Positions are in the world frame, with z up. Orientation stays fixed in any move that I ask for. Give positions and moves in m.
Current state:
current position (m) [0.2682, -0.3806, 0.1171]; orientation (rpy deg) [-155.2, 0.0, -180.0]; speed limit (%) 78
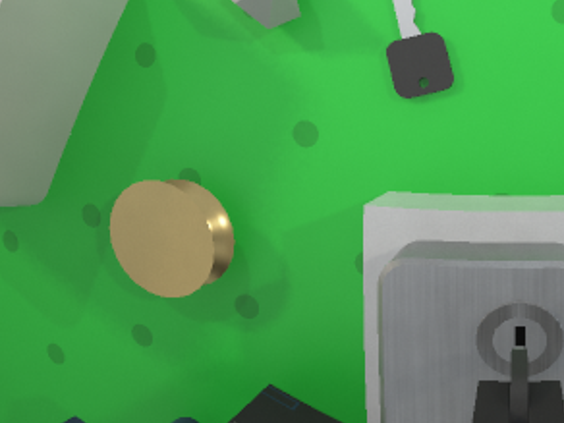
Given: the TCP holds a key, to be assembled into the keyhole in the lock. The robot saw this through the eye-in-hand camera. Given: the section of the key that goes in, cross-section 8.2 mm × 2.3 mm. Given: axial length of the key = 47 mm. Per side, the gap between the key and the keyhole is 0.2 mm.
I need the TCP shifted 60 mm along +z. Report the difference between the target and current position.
[0.0000, 0.0000, 0.0600]
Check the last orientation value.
[-155.2, 0.0, -180.0]
